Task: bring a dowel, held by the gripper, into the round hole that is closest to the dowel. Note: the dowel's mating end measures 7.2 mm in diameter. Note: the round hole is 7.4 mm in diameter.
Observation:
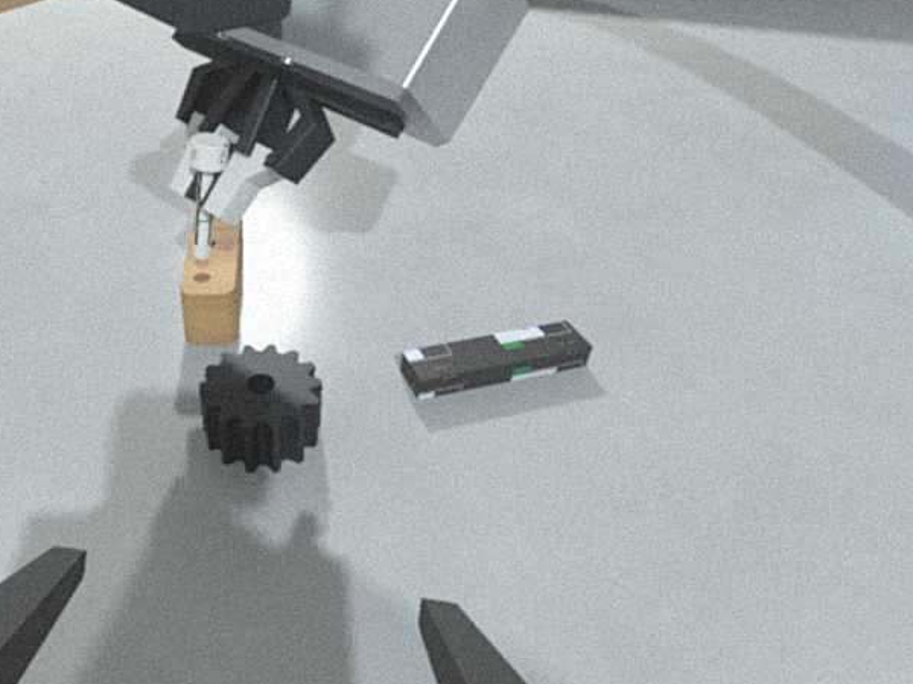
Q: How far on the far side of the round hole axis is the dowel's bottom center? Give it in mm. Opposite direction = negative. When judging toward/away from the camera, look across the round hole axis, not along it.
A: -1
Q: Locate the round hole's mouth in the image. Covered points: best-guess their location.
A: [202, 277]
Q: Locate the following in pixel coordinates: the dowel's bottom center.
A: [201, 254]
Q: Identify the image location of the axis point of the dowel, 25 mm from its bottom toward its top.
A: [205, 200]
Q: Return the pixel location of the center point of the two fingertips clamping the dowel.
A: [202, 206]
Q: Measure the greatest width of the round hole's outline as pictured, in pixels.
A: 17 px
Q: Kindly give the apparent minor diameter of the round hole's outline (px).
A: 10 px
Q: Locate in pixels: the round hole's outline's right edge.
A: [210, 276]
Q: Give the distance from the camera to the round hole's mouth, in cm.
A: 29.0 cm
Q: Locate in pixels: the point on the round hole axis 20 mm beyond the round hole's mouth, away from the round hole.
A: [198, 237]
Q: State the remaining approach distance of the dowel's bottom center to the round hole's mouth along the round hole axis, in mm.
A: 12 mm
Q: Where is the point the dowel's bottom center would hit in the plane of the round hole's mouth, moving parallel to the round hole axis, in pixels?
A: [203, 278]
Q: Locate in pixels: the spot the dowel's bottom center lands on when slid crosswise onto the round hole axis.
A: [200, 253]
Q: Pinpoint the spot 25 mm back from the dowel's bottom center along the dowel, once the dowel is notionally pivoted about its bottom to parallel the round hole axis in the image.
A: [197, 201]
